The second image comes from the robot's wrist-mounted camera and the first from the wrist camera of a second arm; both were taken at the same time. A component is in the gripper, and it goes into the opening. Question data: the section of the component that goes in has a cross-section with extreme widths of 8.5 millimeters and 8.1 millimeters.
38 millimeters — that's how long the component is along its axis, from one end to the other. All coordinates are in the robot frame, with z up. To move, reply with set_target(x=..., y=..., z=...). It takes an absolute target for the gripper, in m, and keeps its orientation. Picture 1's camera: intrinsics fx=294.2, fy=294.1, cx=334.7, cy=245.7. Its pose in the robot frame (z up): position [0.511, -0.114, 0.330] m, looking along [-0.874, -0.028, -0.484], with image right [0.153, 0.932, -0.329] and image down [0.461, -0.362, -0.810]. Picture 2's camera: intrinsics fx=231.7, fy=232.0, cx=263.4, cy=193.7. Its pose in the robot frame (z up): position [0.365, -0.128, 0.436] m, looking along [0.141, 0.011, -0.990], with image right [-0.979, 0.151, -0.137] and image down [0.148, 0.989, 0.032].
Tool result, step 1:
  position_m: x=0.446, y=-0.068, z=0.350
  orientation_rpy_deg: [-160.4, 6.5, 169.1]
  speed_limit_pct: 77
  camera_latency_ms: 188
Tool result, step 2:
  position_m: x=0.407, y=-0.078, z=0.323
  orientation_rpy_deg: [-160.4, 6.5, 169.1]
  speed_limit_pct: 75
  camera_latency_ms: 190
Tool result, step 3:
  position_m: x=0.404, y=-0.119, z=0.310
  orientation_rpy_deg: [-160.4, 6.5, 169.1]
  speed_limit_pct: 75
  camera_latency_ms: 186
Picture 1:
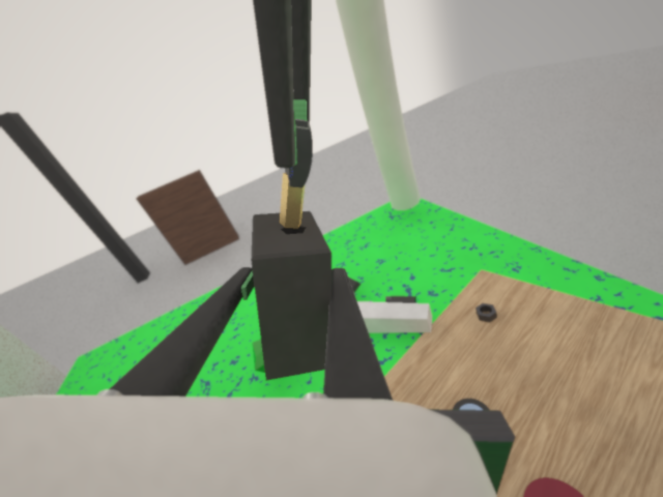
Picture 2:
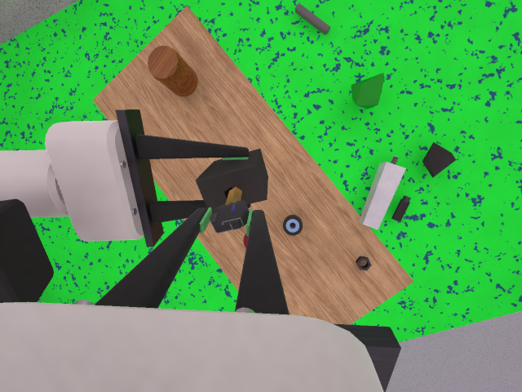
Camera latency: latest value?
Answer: 186 ms
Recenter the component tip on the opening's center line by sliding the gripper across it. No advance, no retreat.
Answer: set_target(x=0.408, y=-0.118, z=0.310)
